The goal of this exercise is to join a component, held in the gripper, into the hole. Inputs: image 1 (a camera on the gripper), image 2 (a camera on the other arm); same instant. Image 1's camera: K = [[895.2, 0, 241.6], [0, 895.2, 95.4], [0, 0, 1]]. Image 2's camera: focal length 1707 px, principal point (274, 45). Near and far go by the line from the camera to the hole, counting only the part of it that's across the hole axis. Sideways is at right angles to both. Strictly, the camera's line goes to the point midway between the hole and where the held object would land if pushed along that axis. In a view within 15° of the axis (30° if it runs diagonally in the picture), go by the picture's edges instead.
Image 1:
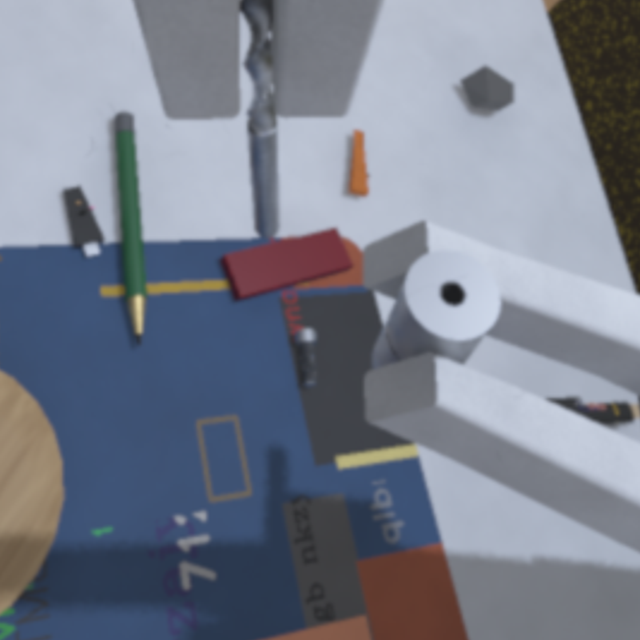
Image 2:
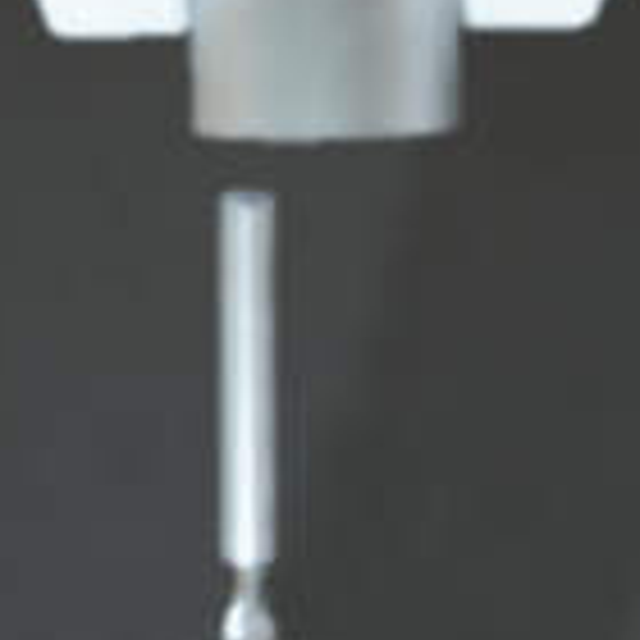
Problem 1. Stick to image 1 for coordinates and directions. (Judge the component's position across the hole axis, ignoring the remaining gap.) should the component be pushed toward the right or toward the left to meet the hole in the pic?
toward the right

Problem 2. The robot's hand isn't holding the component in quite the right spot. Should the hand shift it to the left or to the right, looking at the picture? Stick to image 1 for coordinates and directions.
It should shift it to the right.

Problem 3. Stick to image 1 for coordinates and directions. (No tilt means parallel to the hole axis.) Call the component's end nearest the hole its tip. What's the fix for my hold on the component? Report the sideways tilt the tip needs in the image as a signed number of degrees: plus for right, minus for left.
-5°

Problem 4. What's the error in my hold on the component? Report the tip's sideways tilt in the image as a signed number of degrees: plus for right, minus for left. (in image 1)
5°

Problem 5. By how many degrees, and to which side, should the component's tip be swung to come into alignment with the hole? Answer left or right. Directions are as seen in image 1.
5 degrees, left
